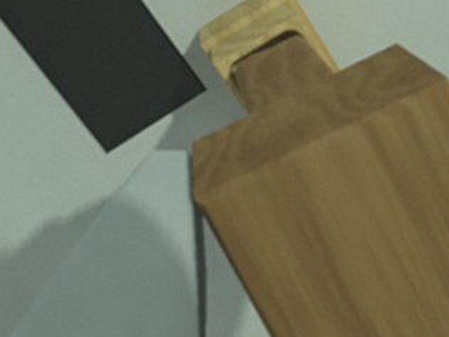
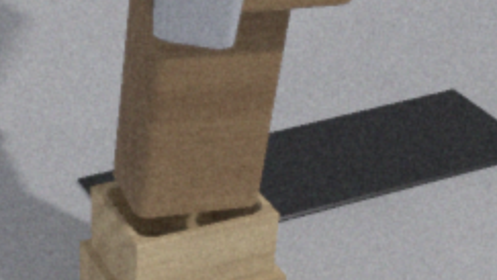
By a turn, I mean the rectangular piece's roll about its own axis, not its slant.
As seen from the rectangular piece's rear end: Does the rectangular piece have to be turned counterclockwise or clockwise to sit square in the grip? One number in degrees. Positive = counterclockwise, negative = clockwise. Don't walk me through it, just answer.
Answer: -27
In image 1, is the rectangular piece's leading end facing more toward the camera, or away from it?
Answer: away
